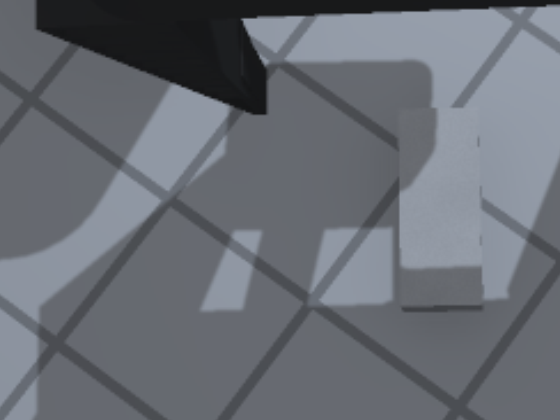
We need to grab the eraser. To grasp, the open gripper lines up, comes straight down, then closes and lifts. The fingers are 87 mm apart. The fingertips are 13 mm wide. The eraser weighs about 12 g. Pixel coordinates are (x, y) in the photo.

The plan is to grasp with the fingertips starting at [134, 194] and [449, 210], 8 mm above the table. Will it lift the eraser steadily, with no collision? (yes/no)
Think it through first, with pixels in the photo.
Way in: a finger hits the eraser at [453, 186].
Answer: no
